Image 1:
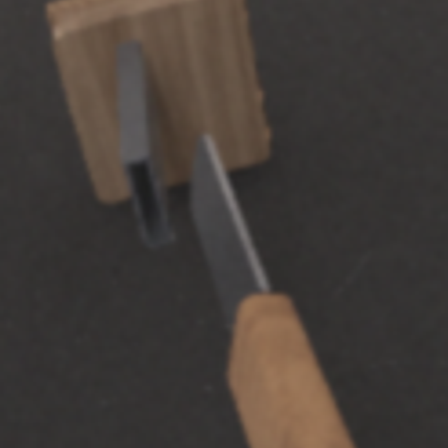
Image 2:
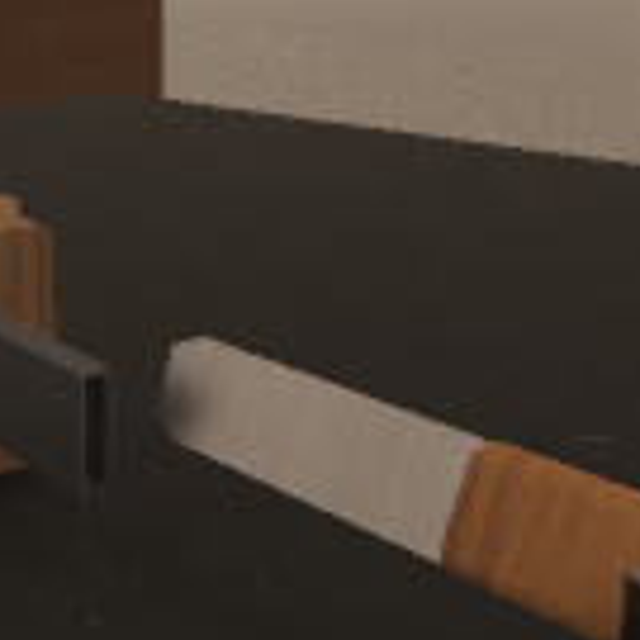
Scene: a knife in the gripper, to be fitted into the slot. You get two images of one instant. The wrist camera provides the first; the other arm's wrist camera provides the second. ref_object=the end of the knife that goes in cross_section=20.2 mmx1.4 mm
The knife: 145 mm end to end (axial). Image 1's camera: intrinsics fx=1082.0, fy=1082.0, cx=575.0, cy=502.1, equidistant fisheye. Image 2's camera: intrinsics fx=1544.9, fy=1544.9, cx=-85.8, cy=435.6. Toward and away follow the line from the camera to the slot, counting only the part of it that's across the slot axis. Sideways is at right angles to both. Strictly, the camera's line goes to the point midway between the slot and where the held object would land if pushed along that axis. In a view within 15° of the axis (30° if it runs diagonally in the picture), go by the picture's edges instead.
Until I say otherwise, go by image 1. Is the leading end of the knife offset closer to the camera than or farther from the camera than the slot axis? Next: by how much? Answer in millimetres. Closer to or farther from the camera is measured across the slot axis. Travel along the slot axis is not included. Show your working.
Image 1: leading end at [195, 160], slot at [148, 203]
Image 2: leading end at [165, 378], slot at [96, 435]
Let g be the gap along the axis, d the offset away from image 1's camera, and s the offset to the right in image 1
s ≈ 12.9 mm
In image 1 it looks -8.7 mm out along the axis: 0.49 g + 0.87 d - 0.04 s = -8.7
In image 2 it looks -16.0 mm across the axis (down is positive): 0.86 d - 0.51 s = -16.0
Solving: g = 2.7 mm, d = -11.0 mm
Final answer: 11.0 mm closer
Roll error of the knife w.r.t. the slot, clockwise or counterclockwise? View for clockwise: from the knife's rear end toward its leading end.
clockwise
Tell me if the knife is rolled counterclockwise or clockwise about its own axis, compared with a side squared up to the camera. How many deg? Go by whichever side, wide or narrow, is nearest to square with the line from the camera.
25° clockwise
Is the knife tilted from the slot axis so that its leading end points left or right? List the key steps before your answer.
Leading end at [195, 160]
50 mm back along its center line: [233, 268]
If it were straight, that would be at [217, 272]
The difference has a component of 16.3 px right
At about 4.91 px/mm, that's 16.3 / 4.91 = 3.3 mm
Its rear end leans asin(3.3 / 50) = 4° that way, so its leading end points left
Final answer: left
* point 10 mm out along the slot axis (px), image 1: [150, 223]
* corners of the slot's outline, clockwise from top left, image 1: [127, 165], [146, 160], [168, 239], [150, 244]
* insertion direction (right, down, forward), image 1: [-0.36, -0.70, 0.62]
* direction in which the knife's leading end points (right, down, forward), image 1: [-0.42, -0.68, 0.60]
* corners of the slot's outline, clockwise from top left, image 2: [84, 380], [105, 375], [107, 489], [86, 494]
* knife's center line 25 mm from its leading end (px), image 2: [252, 414]
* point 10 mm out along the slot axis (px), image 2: [124, 451]
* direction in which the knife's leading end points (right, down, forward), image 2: [-0.49, -0.29, 0.82]
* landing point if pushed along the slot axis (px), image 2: [157, 374]
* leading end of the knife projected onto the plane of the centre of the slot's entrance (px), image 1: [194, 154]
